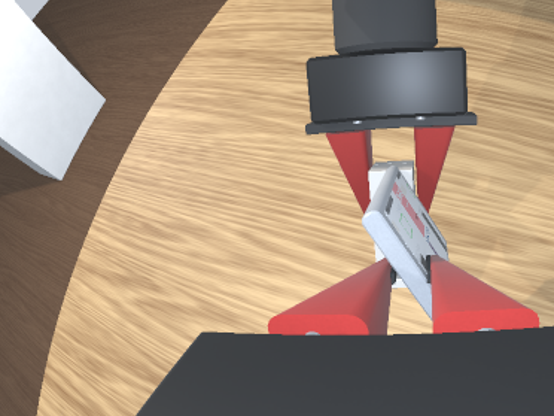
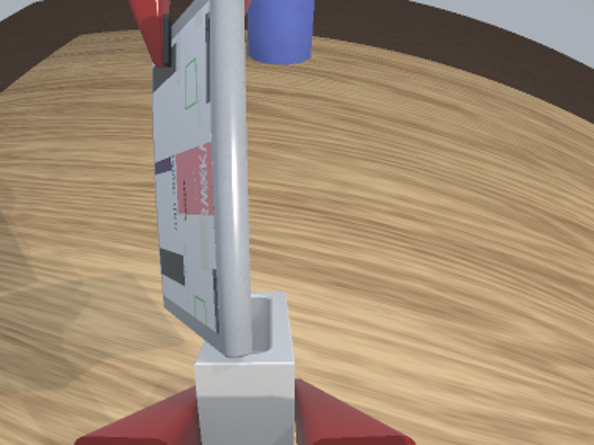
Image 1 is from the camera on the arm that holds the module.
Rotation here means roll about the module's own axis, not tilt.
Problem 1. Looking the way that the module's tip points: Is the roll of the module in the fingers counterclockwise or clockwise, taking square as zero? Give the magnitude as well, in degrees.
30° counterclockwise
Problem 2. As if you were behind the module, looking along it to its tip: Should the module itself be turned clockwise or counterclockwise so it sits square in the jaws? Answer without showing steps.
clockwise
